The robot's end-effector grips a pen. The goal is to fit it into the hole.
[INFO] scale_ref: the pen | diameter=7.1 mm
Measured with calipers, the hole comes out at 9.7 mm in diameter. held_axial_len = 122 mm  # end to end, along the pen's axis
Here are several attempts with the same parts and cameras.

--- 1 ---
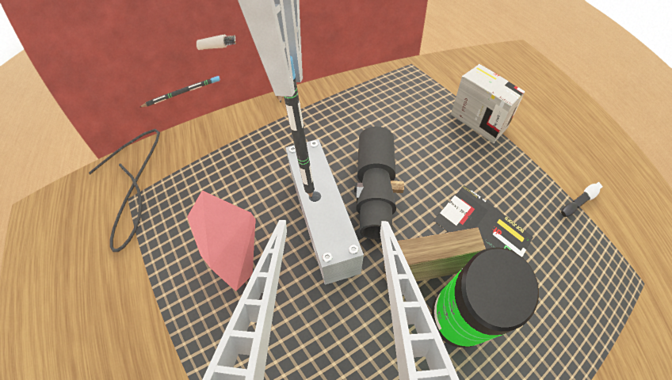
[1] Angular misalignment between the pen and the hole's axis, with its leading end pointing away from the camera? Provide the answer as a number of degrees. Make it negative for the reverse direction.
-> 4

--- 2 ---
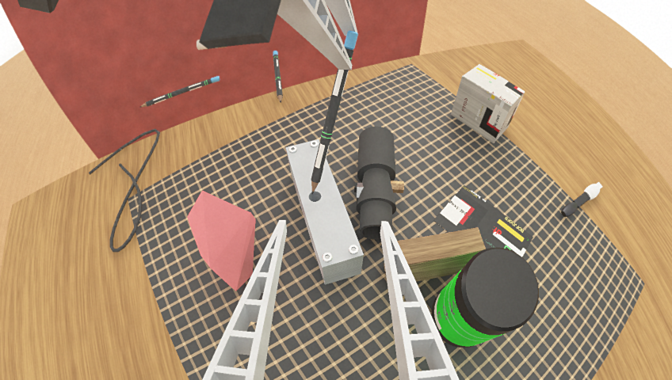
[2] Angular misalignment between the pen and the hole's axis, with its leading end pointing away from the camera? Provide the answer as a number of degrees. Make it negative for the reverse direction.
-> -26

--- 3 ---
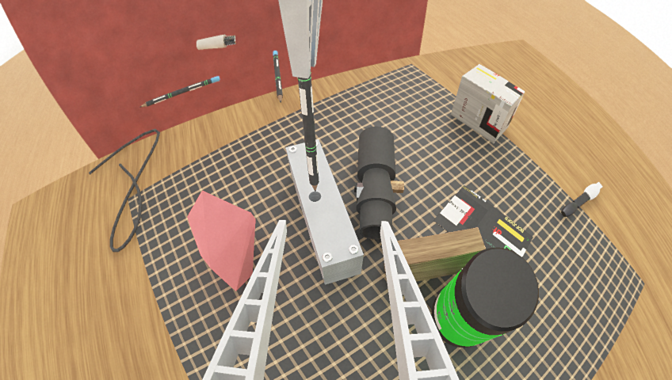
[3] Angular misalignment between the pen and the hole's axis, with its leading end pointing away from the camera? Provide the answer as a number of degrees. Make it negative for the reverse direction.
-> -2

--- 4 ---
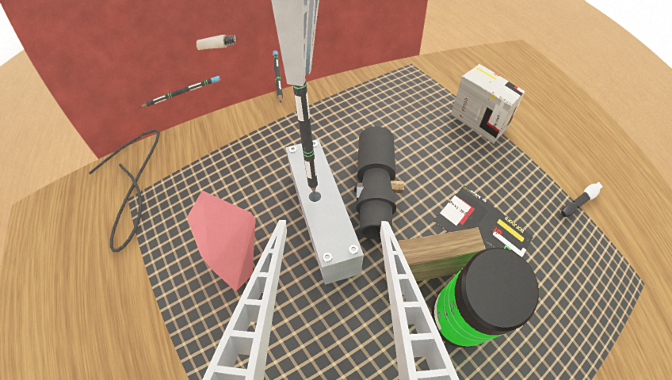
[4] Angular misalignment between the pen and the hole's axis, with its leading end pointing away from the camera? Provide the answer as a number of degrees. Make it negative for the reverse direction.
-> 0

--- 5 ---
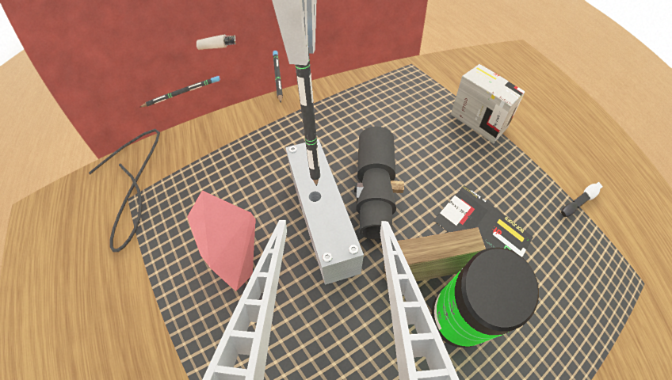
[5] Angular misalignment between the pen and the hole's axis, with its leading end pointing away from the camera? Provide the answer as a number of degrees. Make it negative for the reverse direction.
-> 0

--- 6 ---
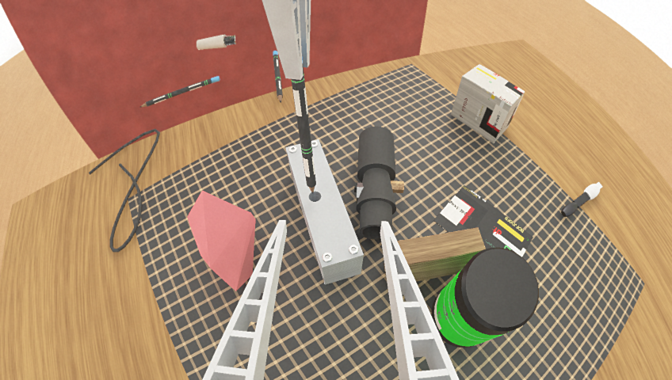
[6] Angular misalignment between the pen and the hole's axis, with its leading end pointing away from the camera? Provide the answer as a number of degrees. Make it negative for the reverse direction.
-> -3
